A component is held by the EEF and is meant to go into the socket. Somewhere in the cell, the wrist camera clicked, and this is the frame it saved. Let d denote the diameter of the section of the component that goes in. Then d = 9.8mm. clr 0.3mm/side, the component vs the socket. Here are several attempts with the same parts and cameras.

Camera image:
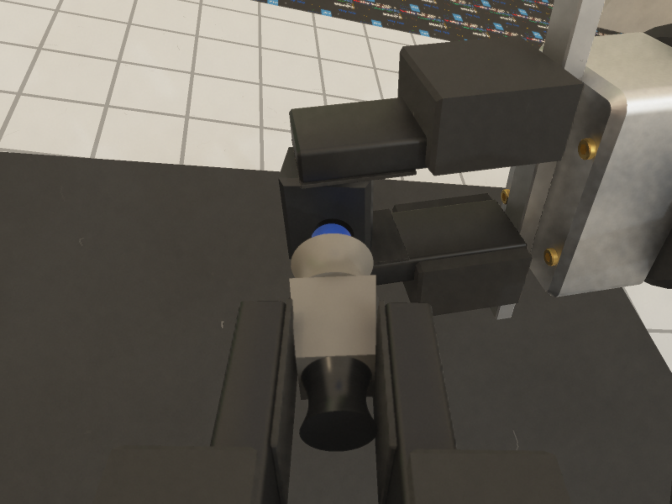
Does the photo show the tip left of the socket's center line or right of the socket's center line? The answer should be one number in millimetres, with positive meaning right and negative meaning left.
0
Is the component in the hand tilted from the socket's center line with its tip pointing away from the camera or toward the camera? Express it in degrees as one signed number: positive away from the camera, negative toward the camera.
2

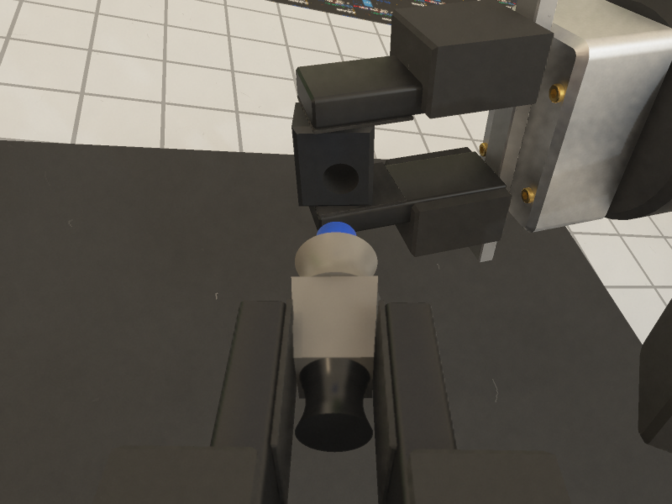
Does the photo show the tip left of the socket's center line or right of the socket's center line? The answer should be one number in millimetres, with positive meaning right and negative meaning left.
-1
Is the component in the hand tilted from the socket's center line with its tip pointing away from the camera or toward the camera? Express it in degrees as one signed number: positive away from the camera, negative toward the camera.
0

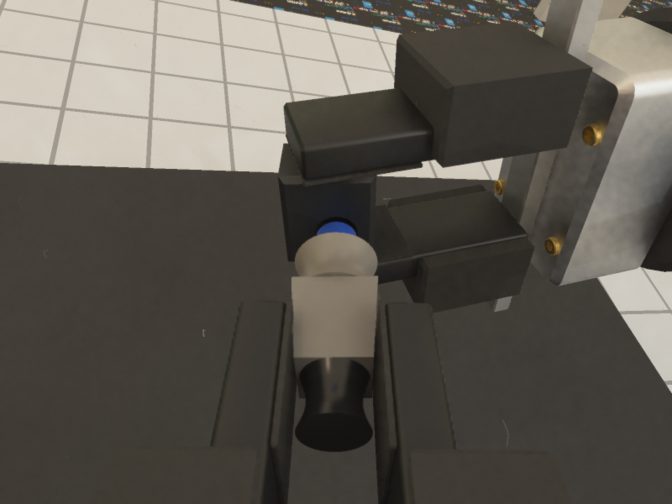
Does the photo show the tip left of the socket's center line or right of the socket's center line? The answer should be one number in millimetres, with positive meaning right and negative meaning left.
0
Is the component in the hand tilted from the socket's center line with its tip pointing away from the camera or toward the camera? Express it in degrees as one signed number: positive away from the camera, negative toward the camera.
0

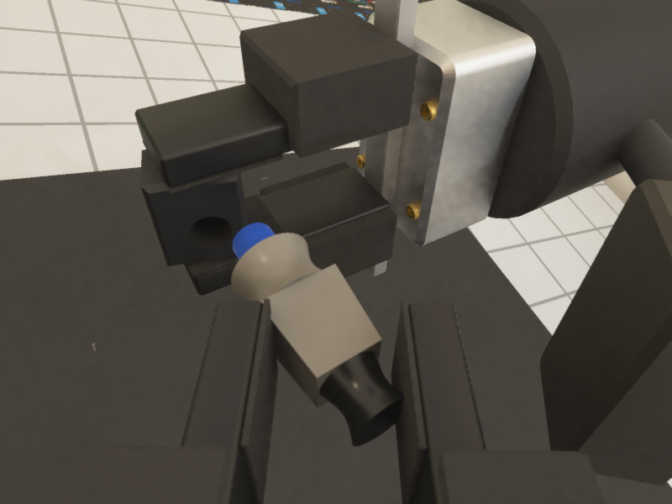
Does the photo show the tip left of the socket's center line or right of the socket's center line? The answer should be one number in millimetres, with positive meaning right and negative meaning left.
9
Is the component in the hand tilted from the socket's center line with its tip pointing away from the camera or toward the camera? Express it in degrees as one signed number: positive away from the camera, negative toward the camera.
-4

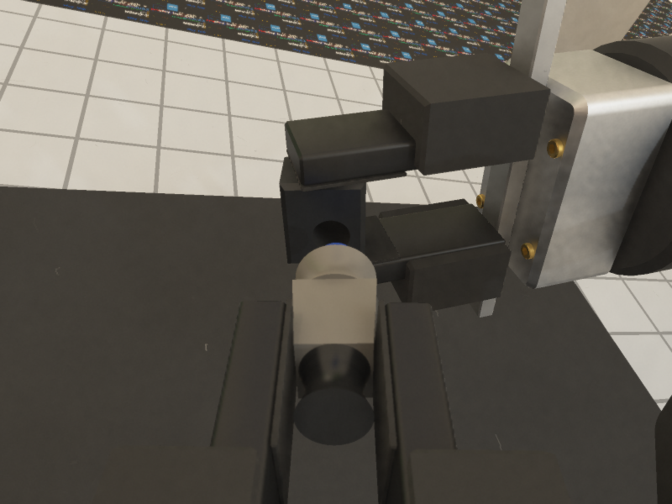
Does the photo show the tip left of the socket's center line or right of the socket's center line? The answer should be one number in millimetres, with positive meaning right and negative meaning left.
1
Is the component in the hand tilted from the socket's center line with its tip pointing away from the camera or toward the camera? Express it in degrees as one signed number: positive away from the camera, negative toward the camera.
8
